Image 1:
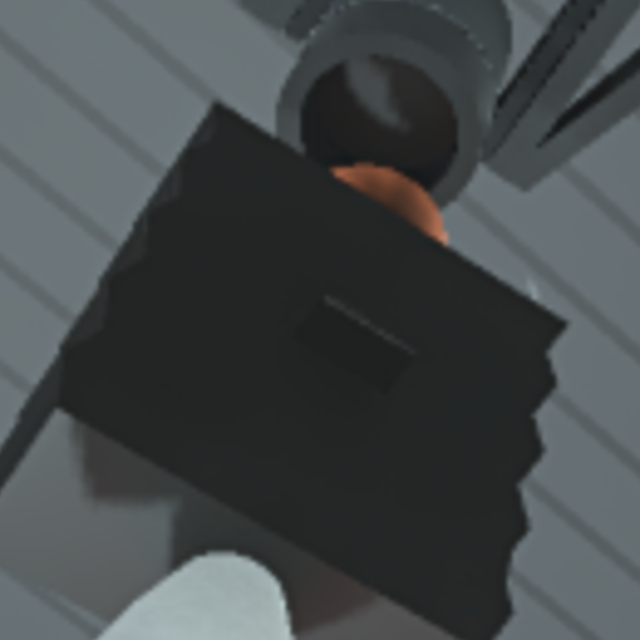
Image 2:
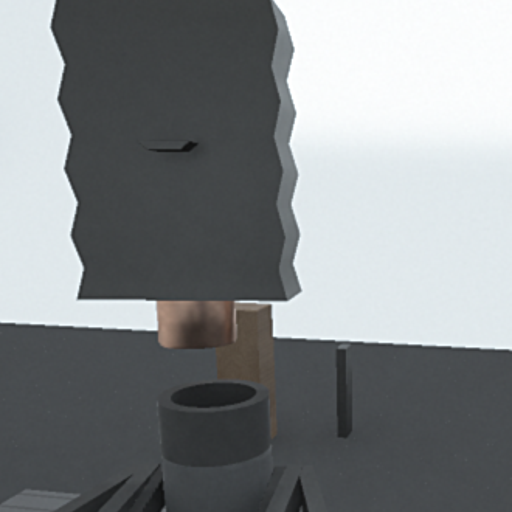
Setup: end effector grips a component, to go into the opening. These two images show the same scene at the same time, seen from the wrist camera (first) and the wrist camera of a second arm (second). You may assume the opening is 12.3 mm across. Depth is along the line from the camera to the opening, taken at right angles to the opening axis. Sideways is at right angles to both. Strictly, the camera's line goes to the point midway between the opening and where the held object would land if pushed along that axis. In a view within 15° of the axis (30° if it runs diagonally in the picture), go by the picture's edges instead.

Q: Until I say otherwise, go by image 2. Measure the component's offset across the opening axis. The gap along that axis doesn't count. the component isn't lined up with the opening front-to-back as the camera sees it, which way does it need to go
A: forward, toward the camera

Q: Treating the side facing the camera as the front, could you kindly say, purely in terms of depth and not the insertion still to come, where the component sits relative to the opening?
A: Behind it
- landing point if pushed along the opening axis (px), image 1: (384, 195)
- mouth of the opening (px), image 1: (379, 130)
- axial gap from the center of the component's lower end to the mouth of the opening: 7 mm

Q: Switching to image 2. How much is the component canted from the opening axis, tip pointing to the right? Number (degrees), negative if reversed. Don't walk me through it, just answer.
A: 0

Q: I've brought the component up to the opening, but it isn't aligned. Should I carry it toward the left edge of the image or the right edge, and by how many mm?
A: The right edge, 2 mm

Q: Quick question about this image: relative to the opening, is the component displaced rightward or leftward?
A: It's displaced leftward.

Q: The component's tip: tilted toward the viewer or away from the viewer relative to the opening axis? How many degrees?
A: toward, 3°

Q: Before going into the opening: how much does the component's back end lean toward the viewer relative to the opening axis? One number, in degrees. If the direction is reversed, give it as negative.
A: -3
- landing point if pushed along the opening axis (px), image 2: (201, 385)
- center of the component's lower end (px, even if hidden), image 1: (371, 230)
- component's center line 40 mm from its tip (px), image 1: (255, 528)
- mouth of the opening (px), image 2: (214, 394)
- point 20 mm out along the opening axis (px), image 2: (205, 258)
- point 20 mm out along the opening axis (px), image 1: (334, 236)
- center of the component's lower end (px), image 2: (198, 342)

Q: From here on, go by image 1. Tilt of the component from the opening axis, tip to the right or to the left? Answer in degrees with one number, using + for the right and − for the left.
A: 0

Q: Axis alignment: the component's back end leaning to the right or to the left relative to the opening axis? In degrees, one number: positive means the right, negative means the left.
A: 0
